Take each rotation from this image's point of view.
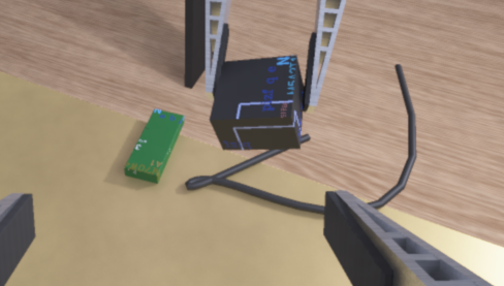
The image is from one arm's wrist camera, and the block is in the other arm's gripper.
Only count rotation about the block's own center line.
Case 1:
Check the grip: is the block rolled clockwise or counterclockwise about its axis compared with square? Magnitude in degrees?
16° counterclockwise
